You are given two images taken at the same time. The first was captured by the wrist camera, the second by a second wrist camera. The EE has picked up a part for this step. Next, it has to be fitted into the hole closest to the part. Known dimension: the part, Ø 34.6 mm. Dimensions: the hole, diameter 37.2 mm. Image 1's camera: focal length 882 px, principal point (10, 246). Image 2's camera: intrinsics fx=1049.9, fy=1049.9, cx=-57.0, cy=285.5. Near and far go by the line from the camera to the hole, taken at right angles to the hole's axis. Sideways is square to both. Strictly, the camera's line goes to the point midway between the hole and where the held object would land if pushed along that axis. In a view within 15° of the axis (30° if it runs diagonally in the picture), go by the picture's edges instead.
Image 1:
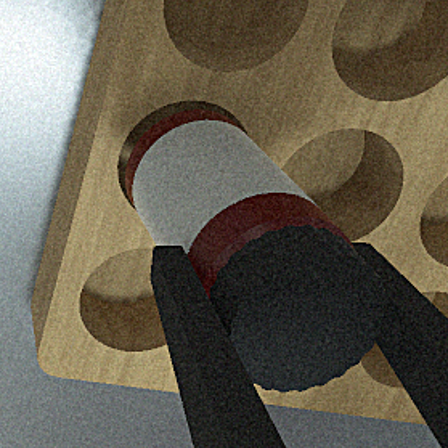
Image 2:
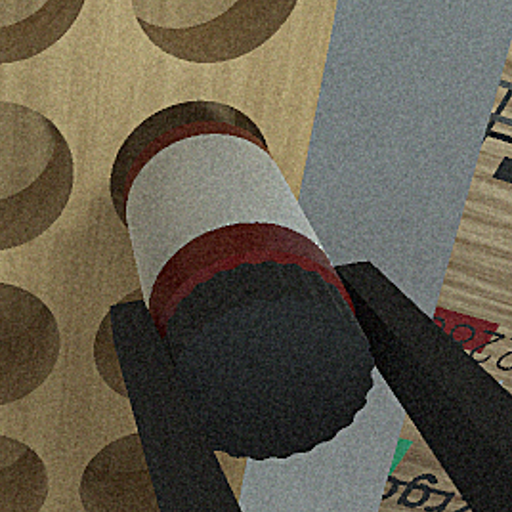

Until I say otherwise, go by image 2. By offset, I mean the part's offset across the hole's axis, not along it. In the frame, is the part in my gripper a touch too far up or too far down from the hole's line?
down
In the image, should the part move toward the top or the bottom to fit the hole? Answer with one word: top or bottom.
top
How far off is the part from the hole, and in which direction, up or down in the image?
1 mm down
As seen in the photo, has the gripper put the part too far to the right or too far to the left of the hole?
It has put it too far to the right.
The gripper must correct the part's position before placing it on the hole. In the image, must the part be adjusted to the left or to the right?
To the left
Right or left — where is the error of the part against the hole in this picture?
Right
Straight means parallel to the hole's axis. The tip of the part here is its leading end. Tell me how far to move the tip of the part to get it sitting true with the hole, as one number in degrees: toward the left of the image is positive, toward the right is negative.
6°
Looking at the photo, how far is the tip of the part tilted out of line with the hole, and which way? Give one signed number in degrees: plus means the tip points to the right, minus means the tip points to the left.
6°
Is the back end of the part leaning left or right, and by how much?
Left, 6°
